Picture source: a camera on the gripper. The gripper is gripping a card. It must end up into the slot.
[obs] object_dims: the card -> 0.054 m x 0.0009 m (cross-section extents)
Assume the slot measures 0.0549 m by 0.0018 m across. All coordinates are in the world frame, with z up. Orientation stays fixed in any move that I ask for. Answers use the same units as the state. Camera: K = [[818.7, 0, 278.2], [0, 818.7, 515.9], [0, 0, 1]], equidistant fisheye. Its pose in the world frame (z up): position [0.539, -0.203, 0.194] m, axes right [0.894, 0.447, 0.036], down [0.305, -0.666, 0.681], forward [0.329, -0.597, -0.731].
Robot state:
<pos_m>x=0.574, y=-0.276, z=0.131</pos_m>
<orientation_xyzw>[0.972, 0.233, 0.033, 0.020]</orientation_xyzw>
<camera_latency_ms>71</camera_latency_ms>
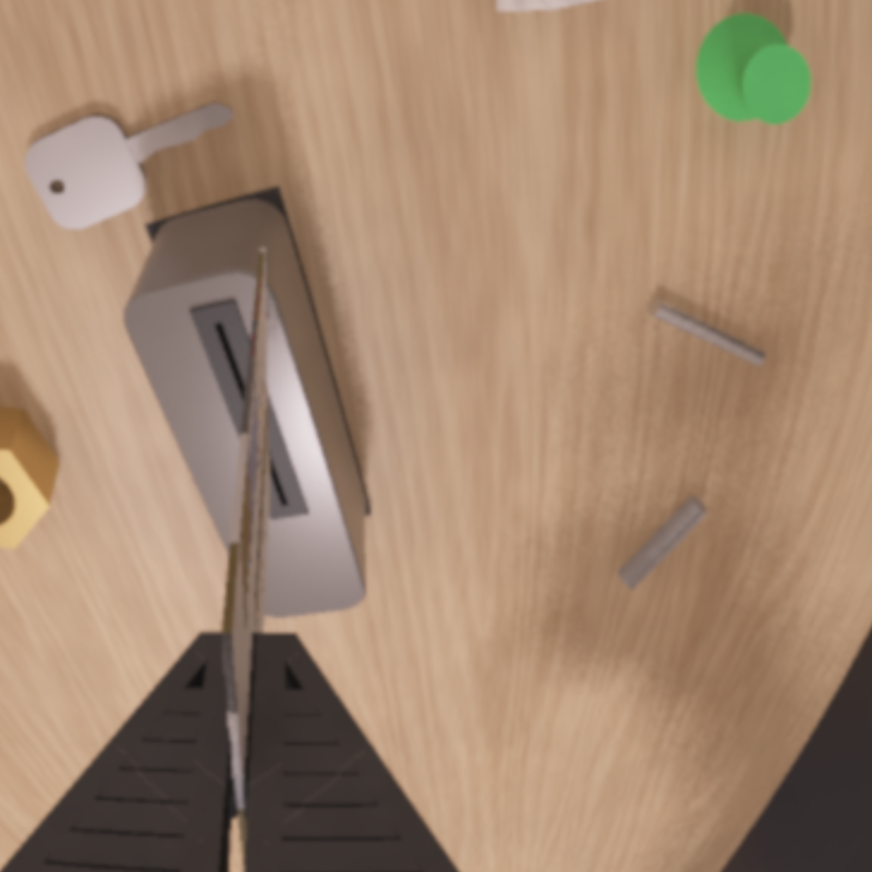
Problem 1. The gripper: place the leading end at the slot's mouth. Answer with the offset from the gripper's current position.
x=0.011, y=-0.026, z=-0.026
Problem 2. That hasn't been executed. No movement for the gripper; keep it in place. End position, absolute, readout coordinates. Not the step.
x=0.574, y=-0.276, z=0.131
